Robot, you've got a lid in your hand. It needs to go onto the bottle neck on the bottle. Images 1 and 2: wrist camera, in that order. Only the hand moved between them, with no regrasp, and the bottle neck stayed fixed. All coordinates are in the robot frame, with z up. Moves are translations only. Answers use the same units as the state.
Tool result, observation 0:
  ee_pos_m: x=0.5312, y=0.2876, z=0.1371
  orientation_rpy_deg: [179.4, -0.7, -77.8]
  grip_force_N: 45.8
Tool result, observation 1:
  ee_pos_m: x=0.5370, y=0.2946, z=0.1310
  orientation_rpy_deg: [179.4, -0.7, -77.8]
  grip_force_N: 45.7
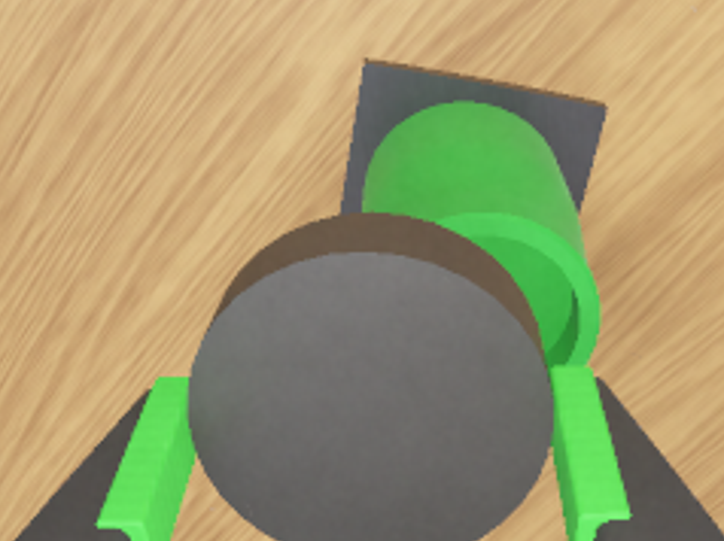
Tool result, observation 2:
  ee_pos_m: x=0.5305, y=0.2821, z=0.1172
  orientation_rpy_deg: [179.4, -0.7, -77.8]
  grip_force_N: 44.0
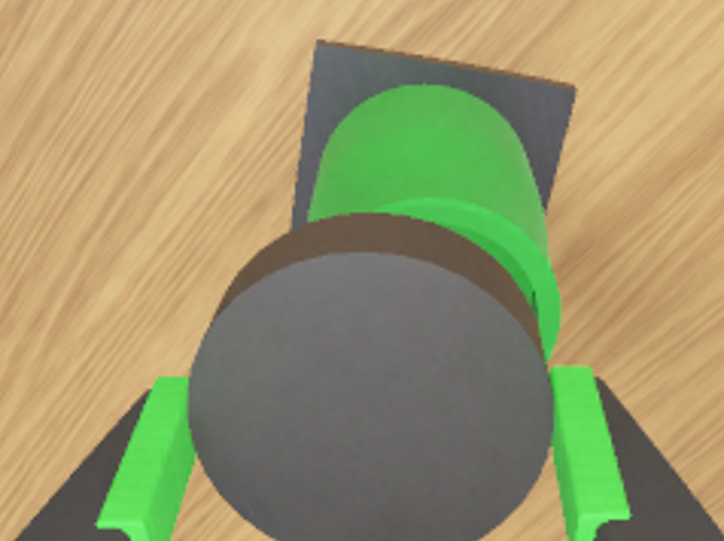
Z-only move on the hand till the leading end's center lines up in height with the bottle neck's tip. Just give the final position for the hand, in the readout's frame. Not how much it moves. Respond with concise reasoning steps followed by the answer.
Now at x=0.5305, y=0.2821, z=0.1172
Move by x=0.0000, y=0.0000, z=-0.0298
x: 0.5305 + 0.0000 = 0.5305
y: 0.2821 + 0.0000 = 0.2821
z: 0.1172 - 0.0298 = 0.0874
Answer: x=0.5305, y=0.2821, z=0.0874

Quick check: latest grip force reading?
44.0 N
